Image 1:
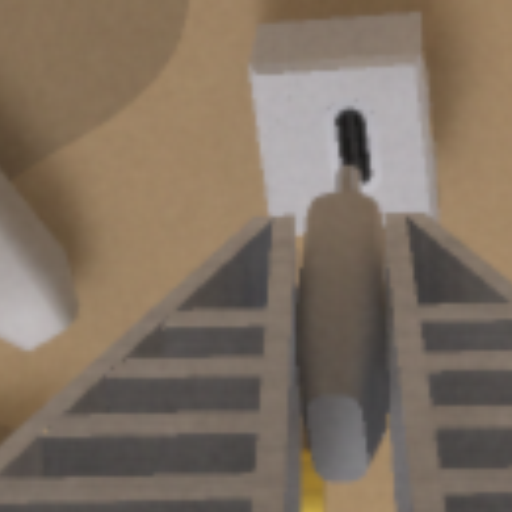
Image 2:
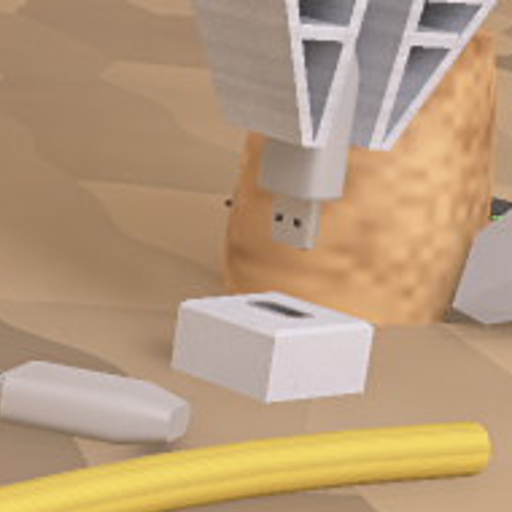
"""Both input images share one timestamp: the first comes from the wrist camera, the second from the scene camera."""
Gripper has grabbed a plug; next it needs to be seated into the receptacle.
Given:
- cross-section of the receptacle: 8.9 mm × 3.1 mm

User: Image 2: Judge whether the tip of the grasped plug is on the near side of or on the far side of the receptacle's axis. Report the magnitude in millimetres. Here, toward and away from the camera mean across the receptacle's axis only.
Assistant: 0 mm

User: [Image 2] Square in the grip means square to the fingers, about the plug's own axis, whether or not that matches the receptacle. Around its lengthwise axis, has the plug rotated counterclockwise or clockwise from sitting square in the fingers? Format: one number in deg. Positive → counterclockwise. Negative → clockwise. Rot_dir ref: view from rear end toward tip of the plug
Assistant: 4.8
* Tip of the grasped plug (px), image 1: [351, 202]
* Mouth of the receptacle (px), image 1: [353, 147]
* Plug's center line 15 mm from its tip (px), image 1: [345, 307]
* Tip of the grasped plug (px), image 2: [291, 243]
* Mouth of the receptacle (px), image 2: [280, 309]
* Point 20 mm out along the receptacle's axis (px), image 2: [301, 165]
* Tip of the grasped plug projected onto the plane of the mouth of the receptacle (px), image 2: [281, 309]
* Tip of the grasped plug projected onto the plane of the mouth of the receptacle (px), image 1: [354, 149]

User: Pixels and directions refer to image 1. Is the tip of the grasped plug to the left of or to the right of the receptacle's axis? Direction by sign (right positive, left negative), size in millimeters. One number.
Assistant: 0

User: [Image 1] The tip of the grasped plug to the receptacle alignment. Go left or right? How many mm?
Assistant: 0 mm
